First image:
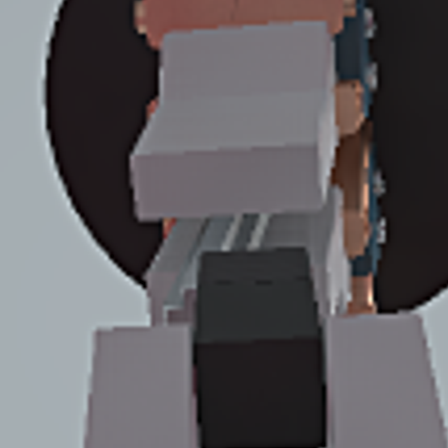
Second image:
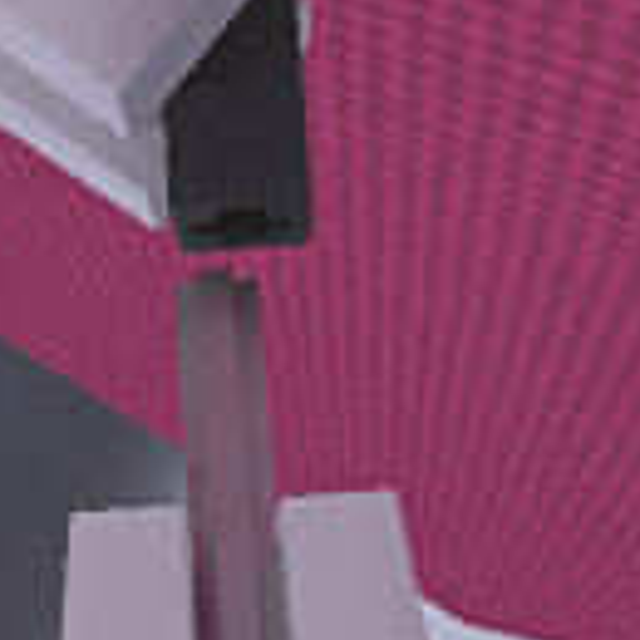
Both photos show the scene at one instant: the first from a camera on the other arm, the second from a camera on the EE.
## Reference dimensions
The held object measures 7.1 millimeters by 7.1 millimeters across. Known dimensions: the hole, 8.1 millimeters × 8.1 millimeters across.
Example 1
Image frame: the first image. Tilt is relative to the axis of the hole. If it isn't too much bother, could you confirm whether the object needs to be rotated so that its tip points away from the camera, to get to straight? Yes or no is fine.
No
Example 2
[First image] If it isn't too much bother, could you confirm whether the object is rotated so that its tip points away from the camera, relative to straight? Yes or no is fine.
Yes
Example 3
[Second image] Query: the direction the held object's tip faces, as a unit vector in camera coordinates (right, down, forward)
[-0.05, -0.94, 0.34]
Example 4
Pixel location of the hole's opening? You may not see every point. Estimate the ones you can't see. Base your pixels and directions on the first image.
[255, 299]
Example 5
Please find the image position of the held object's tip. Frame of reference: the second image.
[215, 286]
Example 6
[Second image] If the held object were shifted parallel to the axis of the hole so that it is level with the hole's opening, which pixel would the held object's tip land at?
[214, 257]
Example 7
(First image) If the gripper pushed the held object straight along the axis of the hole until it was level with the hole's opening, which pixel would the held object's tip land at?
[195, 327]
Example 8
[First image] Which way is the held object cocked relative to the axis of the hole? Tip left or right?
Left
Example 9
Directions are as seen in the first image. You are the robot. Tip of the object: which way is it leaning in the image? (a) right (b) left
b
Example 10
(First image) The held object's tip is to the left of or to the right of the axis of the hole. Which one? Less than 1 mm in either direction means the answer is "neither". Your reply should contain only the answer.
Left
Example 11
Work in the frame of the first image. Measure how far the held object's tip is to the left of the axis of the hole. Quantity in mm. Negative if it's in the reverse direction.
6.3
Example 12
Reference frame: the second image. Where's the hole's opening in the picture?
[242, 227]
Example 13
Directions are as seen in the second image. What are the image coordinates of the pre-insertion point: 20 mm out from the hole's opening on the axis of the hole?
[257, 465]
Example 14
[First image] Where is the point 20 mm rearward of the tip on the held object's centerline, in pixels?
[222, 253]
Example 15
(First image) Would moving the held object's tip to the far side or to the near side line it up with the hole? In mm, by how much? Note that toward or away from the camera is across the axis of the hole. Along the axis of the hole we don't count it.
Near side, 3.2 mm
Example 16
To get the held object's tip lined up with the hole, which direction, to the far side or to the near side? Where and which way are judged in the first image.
Near side
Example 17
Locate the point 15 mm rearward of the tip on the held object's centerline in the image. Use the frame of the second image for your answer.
[227, 449]
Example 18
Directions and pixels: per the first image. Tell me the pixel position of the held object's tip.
[195, 317]
